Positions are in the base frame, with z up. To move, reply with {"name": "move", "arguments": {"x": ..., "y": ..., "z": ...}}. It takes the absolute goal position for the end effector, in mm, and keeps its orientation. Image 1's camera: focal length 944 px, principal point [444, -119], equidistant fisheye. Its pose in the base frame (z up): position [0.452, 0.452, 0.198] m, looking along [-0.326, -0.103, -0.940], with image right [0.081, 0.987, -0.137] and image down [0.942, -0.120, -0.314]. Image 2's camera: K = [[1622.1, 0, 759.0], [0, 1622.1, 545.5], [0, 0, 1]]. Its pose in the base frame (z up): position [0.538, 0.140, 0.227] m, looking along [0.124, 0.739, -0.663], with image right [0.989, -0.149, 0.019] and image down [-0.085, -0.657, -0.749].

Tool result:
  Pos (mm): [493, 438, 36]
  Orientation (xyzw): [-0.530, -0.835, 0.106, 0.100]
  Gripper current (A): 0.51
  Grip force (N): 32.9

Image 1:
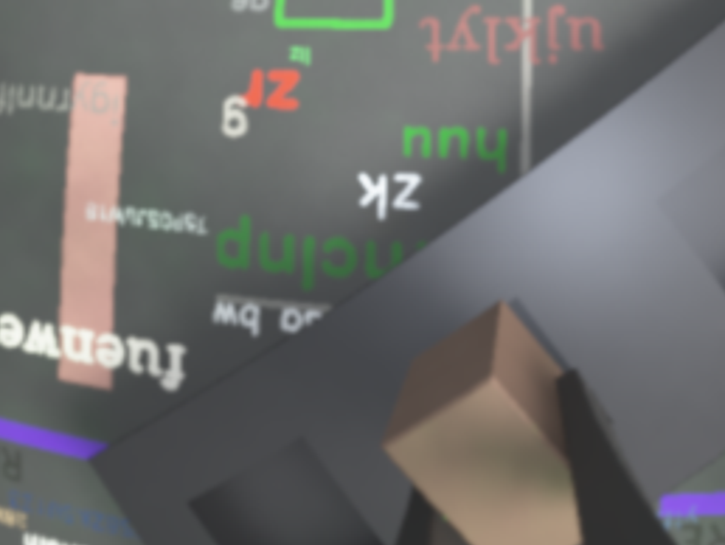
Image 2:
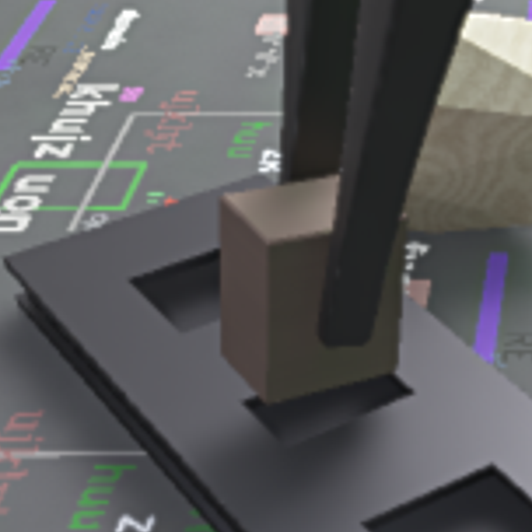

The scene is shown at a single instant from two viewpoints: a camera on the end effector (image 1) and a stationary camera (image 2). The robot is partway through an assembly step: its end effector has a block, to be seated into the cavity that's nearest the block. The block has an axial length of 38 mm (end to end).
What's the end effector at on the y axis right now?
438 mm
